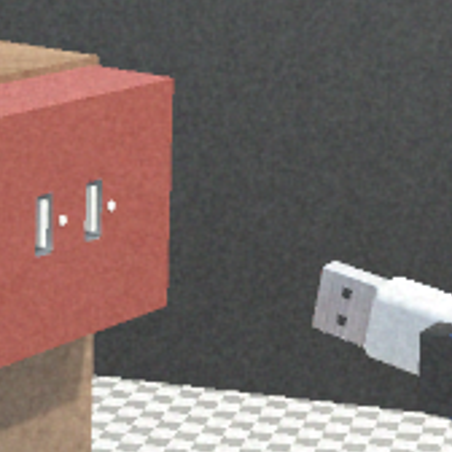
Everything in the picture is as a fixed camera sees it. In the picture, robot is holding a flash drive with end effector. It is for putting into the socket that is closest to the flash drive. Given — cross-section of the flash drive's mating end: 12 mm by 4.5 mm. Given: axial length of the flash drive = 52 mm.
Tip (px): (322, 293)
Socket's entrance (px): (44, 225)
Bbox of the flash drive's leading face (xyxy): [311, 260, 334, 327]
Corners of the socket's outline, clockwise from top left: (35, 196), (53, 192), (52, 252), (35, 257)
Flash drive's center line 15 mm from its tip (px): (396, 321)
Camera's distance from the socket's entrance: 37.4 cm
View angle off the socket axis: 51°
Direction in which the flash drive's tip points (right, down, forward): [-0.78, -0.31, 0.54]
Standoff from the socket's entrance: 66.4 mm
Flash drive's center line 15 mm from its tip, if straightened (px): (395, 310)
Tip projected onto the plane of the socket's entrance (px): (45, 227)

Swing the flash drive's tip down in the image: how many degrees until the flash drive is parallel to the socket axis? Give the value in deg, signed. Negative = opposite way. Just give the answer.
6

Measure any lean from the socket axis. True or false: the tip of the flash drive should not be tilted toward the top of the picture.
True

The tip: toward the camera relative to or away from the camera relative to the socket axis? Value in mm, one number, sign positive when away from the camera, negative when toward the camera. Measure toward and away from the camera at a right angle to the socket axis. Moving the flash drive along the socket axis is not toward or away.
0.6

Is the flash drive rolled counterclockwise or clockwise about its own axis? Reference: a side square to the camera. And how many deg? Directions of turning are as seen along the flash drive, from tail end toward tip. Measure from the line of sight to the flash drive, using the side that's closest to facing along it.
Counterclockwise, 23°

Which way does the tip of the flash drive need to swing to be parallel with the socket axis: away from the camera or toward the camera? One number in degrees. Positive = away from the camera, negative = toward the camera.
6

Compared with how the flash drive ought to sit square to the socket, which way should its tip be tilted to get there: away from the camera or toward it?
Away from the camera
